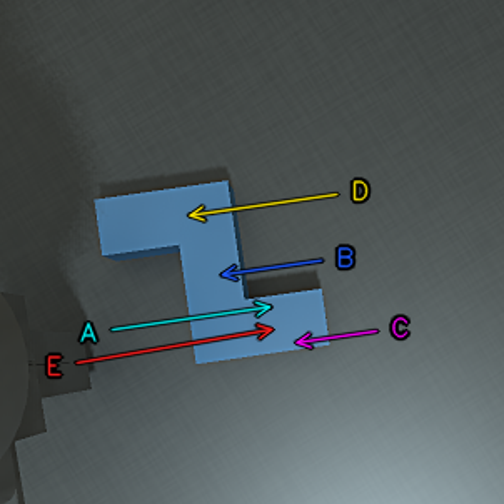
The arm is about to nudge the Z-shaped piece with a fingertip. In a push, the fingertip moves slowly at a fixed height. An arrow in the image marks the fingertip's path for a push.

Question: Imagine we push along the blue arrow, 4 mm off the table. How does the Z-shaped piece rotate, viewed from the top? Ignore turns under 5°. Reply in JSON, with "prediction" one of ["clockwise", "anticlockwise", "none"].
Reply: {"prediction": "none"}
